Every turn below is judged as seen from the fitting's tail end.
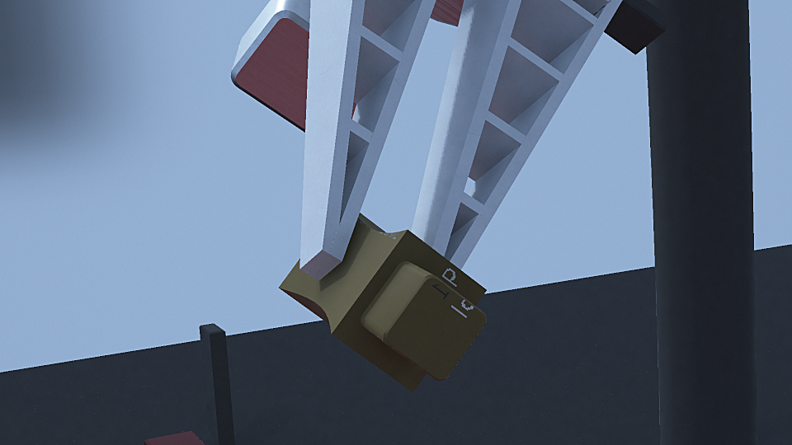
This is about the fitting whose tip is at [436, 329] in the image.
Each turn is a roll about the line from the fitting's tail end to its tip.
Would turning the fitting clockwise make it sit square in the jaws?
Yes
